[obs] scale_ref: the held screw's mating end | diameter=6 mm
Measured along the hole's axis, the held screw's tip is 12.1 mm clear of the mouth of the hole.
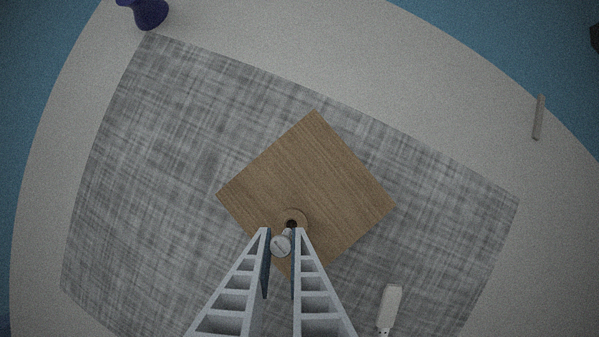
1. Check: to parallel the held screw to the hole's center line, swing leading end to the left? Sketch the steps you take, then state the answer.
Leading end at [287, 232]
30 mm back along its center line: [282, 242]
If it were straight, that would be at [284, 242]
The difference has a component of 1.6 px to the left
At about 1.93 px/mm, that's 1.6 / 1.93 = 0.8 mm
Its rear end leans asin(0.8 / 30) = 2° that way, so its leading end points to the right
Final answer: Yes
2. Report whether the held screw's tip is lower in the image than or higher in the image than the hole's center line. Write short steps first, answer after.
Leading end at [287, 232], hole at [291, 225]
Gap along the axis ≈ 12.1 mm
Pushed straight in, it lands at [289, 228]
Its miss has a component of 3.6 px toward the bottom of the picture
Scale that way ≈ 1.47 px/mm
Offset = 3.6 / 1.47 = 2.4 mm
Final answer: Lower
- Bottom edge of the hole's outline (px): [291, 230]
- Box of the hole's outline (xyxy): [285, 219, 297, 230]
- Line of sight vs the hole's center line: 10°
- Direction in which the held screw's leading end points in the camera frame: [0.05, 0.05, 1.00]
